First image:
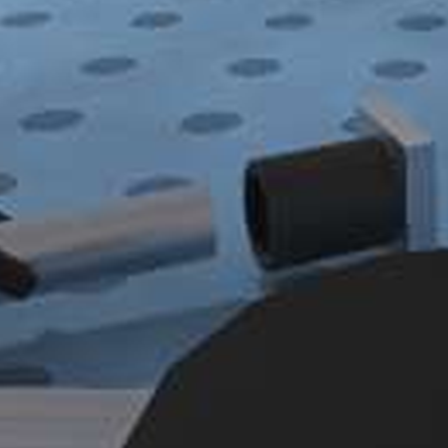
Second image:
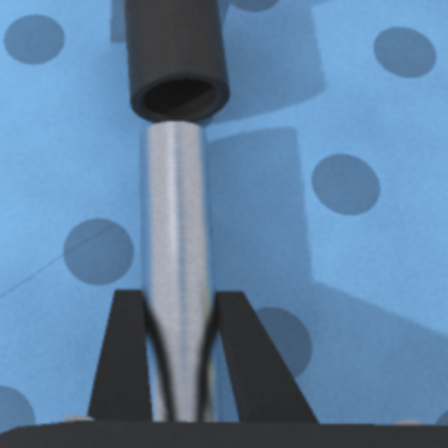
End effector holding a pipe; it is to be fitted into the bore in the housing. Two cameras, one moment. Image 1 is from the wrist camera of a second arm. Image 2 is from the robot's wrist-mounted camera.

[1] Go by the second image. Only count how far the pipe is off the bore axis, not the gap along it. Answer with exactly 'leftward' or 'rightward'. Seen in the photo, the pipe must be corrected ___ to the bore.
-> rightward

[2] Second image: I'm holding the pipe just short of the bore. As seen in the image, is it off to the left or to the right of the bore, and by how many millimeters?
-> To the left, 2.3 mm

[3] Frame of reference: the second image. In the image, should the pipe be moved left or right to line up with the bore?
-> Right

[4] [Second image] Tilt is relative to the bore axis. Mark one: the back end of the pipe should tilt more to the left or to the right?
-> right

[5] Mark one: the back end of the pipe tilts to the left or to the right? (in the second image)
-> left

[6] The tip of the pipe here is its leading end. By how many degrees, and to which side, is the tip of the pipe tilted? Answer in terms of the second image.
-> 3° to the right
